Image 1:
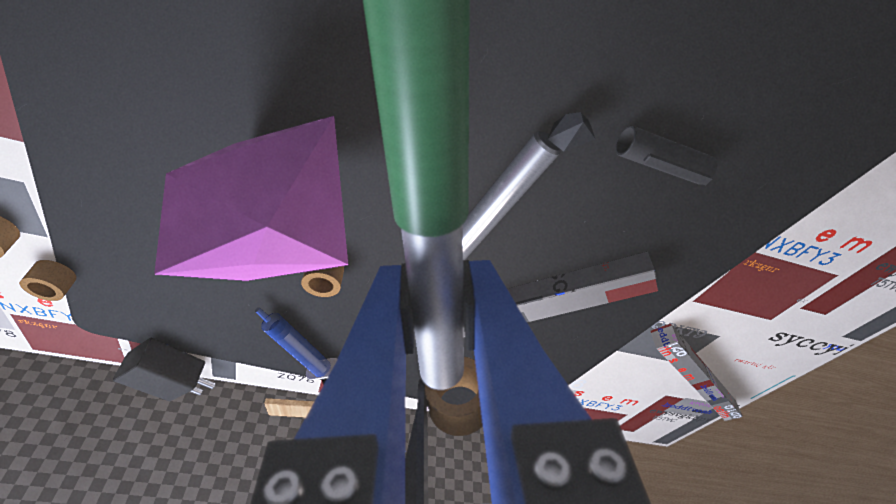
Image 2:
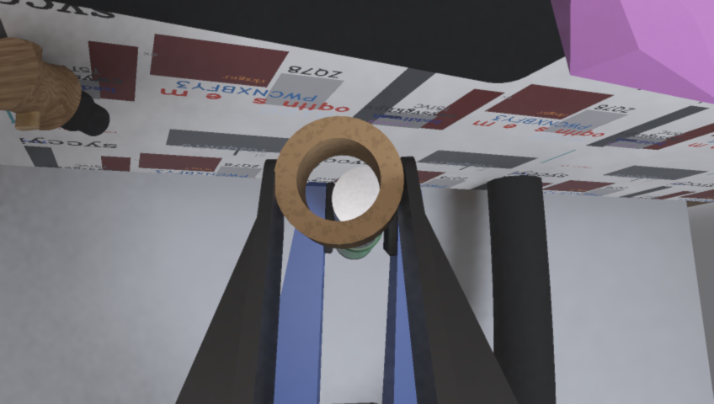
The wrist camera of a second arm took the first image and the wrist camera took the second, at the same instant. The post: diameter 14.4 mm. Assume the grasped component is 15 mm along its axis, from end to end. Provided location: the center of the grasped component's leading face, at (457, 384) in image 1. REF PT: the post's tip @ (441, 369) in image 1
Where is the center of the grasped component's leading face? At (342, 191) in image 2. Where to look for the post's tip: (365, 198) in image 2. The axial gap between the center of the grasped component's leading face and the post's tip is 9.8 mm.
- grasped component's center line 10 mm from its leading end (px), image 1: (458, 398)
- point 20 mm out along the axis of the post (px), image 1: (443, 399)
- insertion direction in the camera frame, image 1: [-0.03, -0.72, -0.70]
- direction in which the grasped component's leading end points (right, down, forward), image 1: [-0.07, -0.71, -0.70]
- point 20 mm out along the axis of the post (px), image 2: (369, 183)
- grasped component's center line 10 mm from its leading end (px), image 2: (340, 183)
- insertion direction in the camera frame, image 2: [-0.02, 0.13, 0.99]
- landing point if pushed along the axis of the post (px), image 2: (342, 198)
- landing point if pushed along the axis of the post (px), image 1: (456, 368)
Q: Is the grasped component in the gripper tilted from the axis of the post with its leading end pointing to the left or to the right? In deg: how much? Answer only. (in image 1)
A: left, 3°
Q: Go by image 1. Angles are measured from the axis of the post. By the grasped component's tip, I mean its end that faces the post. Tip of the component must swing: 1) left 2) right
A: 2
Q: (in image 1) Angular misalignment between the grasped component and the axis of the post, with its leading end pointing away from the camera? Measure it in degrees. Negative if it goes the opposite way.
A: 0
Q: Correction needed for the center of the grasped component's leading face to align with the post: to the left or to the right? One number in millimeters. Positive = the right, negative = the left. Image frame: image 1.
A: -4.9
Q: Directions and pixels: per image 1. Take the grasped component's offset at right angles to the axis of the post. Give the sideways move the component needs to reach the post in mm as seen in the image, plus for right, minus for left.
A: -4.9 mm
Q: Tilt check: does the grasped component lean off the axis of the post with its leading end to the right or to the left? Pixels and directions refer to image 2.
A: right
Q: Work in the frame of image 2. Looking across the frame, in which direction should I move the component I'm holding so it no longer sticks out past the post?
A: To the right.
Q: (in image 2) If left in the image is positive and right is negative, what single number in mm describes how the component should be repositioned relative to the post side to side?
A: -4.9 mm
